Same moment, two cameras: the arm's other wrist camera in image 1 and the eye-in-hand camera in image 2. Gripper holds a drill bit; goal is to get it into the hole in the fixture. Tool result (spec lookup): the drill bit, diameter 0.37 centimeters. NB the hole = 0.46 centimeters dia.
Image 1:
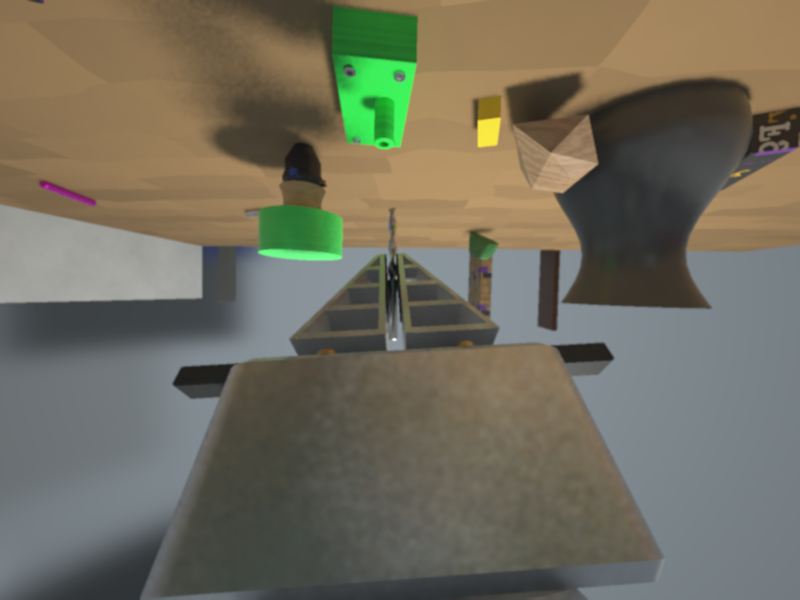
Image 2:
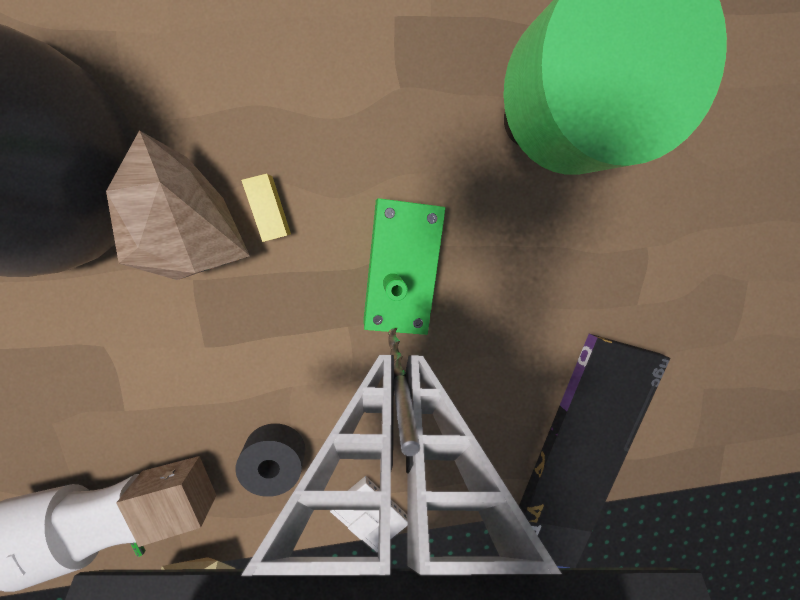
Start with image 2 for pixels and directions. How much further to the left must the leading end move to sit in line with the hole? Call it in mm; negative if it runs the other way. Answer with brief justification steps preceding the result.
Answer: Leading end at (392, 330), hole at (396, 290)
Gap along the axis ≈ 29.5 mm
Pushed straight in, it lands at (385, 308)
Its miss has a component of 11.9 px to the left
Scale that way ≈ 2.51 px/mm
Offset = 11.9 / 2.51 = 4.7 mm
Final answer: -4.7

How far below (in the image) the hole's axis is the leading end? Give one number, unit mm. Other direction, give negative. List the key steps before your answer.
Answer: Leading end at (392, 330), hole at (396, 290)
Gap along the axis ≈ 29.5 mm
Pushed straight in, it lands at (385, 308)
Its miss has a component of 17.5 px toward the bottom of the picture
Scale that way ≈ 2.45 px/mm
Offset = 17.5 / 2.45 = 7.1 mm
Final answer: 7.1

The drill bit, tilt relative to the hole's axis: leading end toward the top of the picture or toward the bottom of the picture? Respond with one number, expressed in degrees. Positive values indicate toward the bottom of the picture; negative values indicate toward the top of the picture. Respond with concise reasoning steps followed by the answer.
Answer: Leading end at (392, 330)
50 mm back along its center line: (409, 439)
If it were straight, that would be at (418, 408)
The difference has a component of 32.1 px toward the bottom of the picture
At about 4.59 px/mm, that's 32.1 / 4.59 = 7.0 mm
Its back end leans asin(7.0 / 50) = 8° that way, so its leading end points toward the top of the picture
Final answer: -8
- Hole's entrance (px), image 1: (383, 144)
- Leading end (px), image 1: (392, 208)
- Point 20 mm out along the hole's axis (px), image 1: (382, 191)
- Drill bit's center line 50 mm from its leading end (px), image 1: (392, 332)
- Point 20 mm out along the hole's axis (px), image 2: (403, 302)
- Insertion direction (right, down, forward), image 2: [-0.12, -0.22, 0.97]
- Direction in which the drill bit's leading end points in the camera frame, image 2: [-0.08, -0.36, 0.93]
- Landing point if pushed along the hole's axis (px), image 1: (394, 135)

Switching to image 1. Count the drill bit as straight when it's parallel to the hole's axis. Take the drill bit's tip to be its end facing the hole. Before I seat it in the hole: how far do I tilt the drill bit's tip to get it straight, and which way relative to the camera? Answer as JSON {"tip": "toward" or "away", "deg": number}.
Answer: {"tip": "toward", "deg": 8}

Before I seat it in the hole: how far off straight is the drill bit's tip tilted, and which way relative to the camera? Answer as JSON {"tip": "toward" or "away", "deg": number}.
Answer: {"tip": "away", "deg": 8}
